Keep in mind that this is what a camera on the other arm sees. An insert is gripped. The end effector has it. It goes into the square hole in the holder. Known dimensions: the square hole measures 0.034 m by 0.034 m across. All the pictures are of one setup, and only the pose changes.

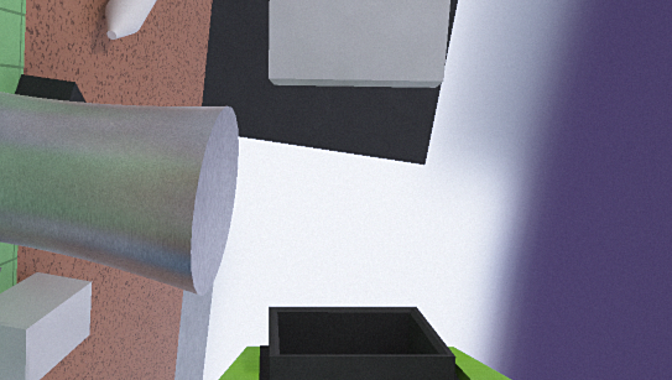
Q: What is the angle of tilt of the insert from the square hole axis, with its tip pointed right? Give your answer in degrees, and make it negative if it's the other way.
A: -1
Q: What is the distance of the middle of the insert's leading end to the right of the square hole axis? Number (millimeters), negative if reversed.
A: -3
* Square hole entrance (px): (351, 328)
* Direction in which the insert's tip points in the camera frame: [-0.02, 0.96, 0.29]

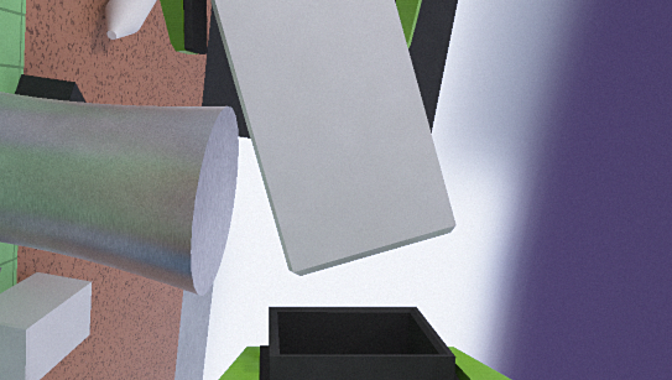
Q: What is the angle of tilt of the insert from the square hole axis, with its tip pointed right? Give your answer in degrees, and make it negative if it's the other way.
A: 18
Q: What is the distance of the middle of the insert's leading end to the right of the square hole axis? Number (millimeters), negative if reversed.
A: 2
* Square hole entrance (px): (351, 328)
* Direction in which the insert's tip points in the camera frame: [0.28, 0.96, 0.05]

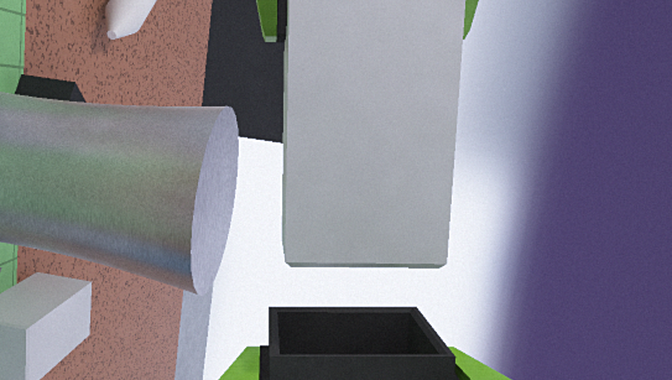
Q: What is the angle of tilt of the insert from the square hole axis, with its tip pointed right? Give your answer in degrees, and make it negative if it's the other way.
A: 0
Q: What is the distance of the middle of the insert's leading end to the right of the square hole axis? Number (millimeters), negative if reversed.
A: 0
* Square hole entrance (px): (351, 328)
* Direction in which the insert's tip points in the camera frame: [-0.01, 0.97, 0.22]

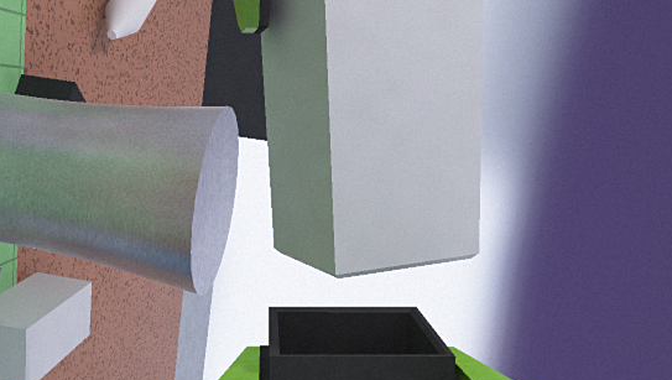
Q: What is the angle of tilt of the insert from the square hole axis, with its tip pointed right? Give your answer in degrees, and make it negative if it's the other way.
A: 4
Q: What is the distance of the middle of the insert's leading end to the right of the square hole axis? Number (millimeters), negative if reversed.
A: 4
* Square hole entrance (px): (351, 328)
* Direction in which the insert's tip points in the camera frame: [0.06, 0.97, 0.25]

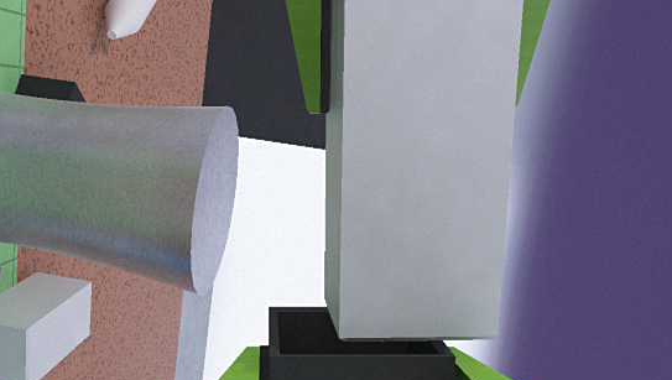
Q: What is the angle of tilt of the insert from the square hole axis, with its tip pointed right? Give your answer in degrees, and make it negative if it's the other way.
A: 1
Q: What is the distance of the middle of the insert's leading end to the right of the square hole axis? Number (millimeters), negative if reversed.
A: 12
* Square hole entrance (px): (351, 328)
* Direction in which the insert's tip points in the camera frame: [0.01, 0.97, 0.25]

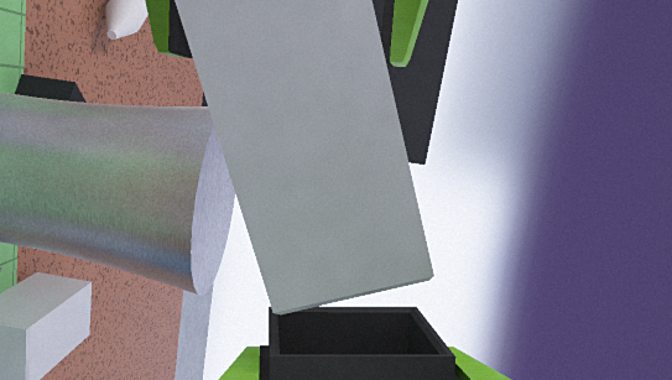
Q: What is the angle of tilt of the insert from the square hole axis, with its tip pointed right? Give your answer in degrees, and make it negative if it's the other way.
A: 16
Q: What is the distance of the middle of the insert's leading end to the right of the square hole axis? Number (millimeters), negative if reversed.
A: 0
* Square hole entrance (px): (351, 328)
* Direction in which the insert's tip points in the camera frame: [0.28, 0.91, 0.32]
